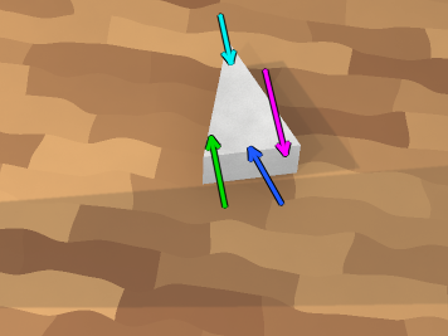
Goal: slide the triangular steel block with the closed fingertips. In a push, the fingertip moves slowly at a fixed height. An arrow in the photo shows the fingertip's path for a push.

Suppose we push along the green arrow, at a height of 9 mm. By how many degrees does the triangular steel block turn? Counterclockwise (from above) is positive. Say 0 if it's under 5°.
-34
